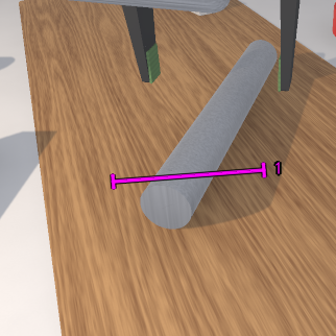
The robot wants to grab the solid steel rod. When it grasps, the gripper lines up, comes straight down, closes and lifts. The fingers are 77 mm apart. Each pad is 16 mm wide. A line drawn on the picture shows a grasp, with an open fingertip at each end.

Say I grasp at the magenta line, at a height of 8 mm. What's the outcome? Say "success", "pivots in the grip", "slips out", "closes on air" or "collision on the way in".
pivots in the grip
